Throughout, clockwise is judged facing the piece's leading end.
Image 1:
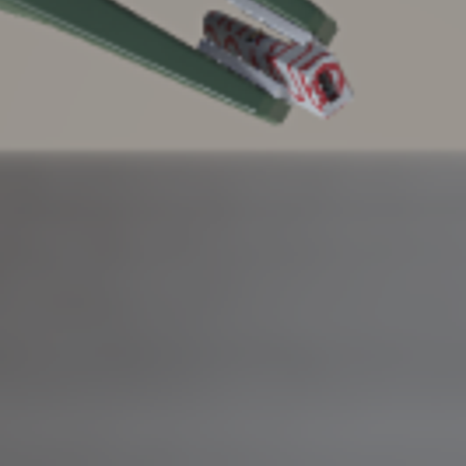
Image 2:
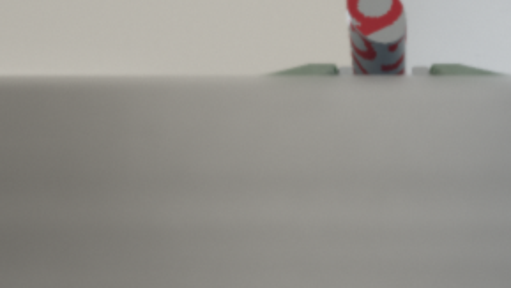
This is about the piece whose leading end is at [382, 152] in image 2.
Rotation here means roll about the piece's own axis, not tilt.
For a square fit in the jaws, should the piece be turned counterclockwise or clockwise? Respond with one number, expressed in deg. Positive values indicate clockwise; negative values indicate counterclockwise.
-27
